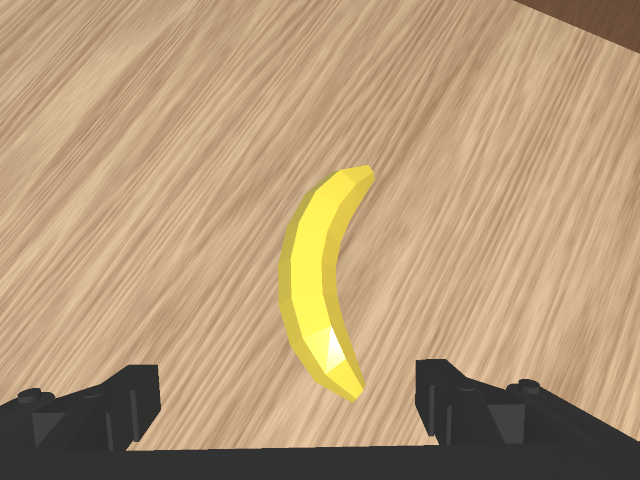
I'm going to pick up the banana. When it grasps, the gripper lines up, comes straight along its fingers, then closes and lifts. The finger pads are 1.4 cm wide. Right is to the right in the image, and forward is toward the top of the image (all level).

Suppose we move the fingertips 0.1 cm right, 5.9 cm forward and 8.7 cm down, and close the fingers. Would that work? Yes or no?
Yes

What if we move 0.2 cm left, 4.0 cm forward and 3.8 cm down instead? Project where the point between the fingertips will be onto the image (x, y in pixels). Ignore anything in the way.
(291, 276)

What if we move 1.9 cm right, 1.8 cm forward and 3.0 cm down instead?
(347, 329)

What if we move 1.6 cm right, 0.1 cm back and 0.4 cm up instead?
(344, 390)

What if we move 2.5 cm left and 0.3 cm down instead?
(204, 384)

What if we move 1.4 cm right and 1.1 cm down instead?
(334, 383)

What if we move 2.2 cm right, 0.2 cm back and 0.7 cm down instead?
(362, 392)

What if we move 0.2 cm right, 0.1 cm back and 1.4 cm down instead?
(296, 386)

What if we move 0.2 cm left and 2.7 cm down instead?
(288, 382)
